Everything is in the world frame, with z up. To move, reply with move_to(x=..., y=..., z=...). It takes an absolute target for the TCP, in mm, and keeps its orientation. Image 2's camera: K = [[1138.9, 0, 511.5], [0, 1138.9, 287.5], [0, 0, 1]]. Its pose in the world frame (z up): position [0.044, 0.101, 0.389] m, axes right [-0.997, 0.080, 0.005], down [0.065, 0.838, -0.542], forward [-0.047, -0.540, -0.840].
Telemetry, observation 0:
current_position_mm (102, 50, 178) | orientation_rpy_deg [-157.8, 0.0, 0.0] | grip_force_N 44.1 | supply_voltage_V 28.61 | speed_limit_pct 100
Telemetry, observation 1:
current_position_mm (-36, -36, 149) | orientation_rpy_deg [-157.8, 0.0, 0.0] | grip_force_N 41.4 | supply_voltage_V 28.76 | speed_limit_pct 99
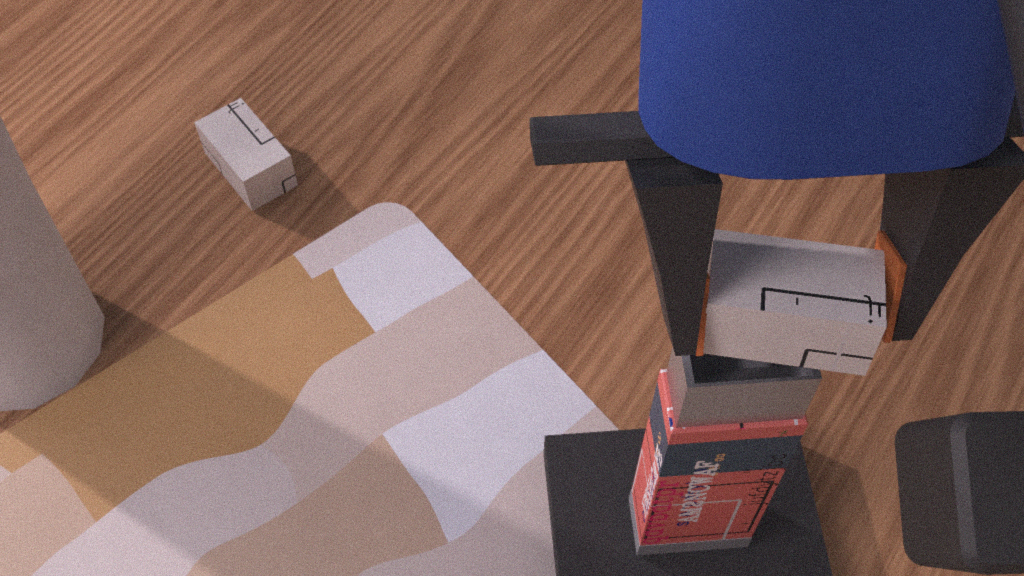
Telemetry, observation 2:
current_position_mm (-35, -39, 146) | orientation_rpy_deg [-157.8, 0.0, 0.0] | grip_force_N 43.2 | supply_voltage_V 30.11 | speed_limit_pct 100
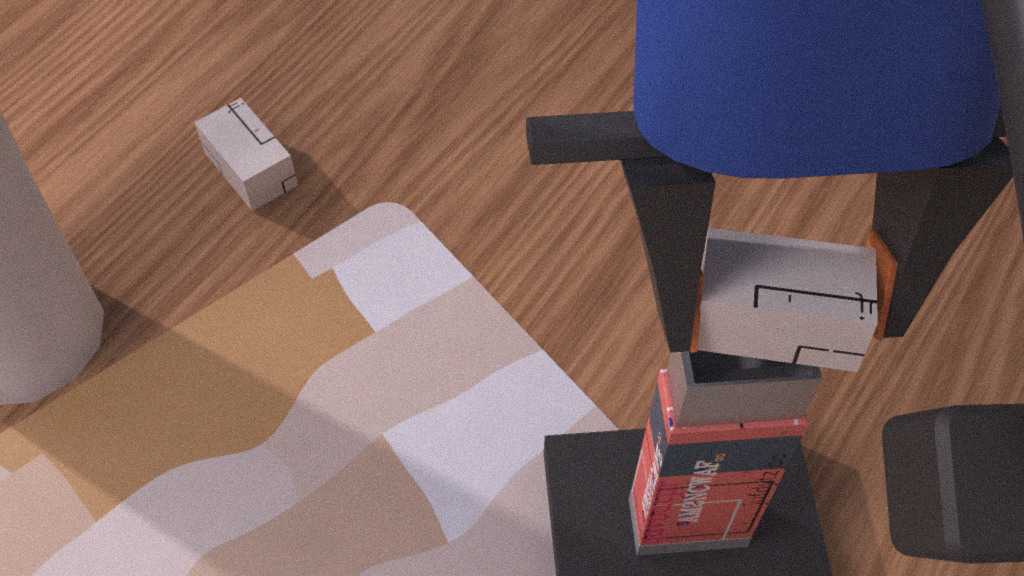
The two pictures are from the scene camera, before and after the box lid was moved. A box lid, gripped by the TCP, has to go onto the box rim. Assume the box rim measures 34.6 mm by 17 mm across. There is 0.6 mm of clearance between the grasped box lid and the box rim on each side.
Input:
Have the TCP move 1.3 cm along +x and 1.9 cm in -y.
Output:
move_to(x=-22, y=-58, z=146)
